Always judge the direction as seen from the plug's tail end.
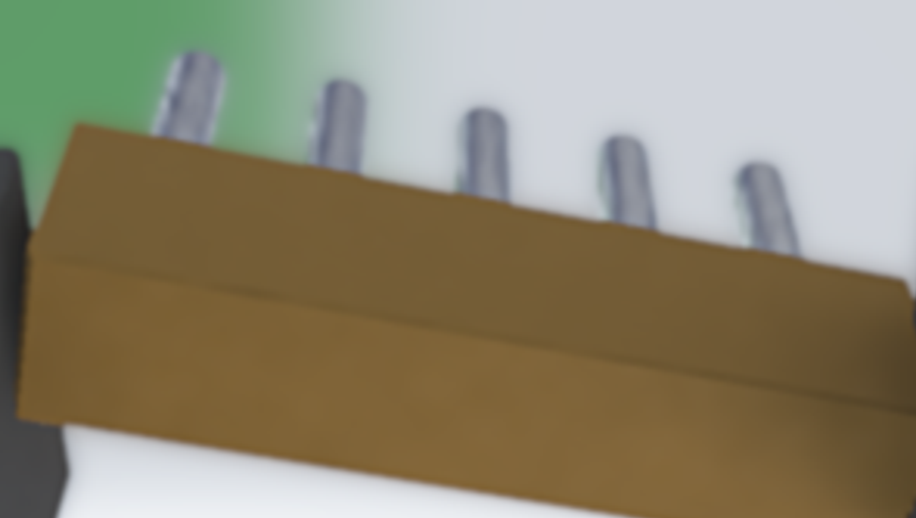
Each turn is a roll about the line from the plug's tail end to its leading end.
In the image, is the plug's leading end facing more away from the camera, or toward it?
Away
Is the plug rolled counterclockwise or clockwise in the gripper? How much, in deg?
Clockwise, 13°
